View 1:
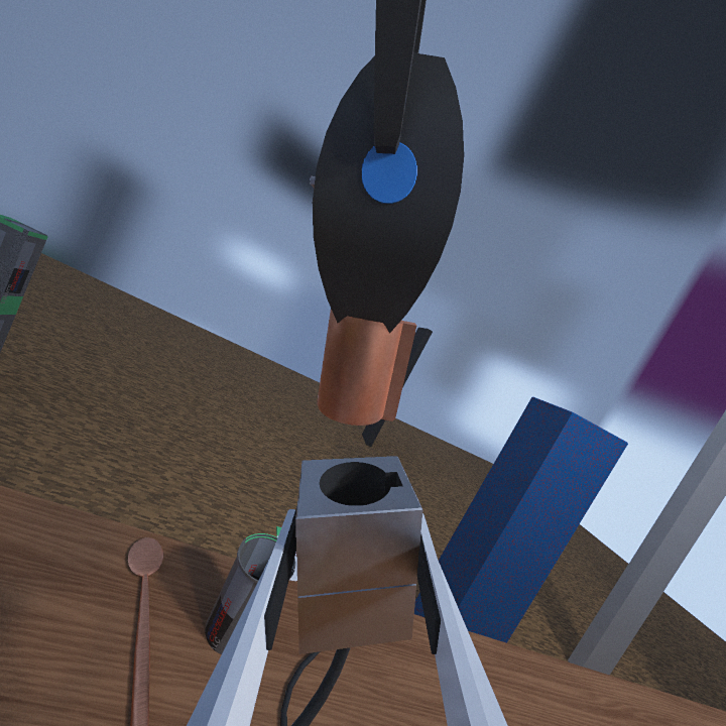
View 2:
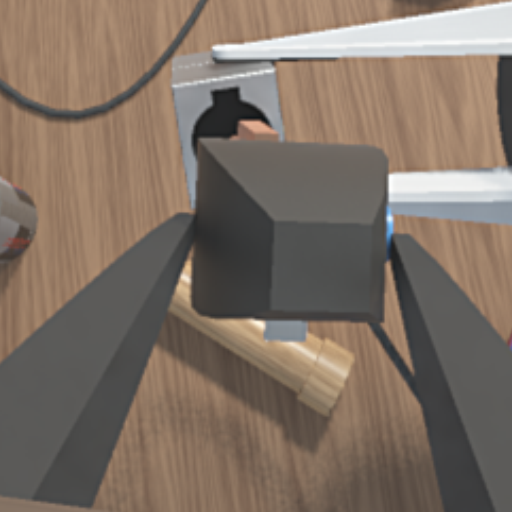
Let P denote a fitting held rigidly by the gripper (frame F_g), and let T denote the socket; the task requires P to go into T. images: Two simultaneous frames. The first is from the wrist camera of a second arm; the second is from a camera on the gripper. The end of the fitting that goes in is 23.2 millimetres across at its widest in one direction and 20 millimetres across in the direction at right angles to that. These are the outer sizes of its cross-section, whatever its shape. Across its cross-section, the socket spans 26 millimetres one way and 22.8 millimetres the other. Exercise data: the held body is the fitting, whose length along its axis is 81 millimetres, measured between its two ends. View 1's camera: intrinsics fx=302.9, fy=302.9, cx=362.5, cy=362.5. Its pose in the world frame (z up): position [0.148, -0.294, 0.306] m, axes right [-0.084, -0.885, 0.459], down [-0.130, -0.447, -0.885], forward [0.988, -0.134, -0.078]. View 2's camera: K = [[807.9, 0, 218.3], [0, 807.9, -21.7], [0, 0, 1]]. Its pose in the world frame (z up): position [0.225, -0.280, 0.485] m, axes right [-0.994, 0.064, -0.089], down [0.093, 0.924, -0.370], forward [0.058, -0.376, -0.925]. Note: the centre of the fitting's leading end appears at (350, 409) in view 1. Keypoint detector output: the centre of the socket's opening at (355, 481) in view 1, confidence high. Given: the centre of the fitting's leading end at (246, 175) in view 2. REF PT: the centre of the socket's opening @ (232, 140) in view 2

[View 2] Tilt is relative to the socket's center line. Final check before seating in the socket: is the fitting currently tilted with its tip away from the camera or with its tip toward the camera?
It is tilted with its tip 7.6° away from the camera.
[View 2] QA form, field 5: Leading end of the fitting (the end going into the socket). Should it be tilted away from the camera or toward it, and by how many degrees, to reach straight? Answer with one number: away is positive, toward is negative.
-7.6°
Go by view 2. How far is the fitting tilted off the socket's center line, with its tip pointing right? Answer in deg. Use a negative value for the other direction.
-5.0
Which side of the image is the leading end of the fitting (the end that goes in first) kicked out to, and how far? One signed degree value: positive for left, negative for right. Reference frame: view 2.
5.0°
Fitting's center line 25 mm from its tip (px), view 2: (261, 194)
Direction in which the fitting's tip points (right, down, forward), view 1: [-0.18, 0.94, 0.28]
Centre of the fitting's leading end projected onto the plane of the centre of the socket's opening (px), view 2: (238, 147)
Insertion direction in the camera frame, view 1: [-0.03, 0.97, 0.23]
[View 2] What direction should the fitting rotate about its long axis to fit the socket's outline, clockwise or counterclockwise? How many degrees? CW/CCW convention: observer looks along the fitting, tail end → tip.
12.4° counterclockwise
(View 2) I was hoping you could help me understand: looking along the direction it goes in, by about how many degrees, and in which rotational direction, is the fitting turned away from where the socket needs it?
12.4° clockwise
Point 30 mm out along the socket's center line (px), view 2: (240, 174)
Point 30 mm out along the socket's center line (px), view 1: (357, 391)
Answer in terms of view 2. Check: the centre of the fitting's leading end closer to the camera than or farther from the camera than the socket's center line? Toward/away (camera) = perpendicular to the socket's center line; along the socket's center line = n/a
Farther
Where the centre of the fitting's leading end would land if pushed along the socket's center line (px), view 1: (348, 484)
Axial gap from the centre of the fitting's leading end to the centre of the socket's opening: 25 mm
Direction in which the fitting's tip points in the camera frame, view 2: [-0.10, 0.08, 0.99]
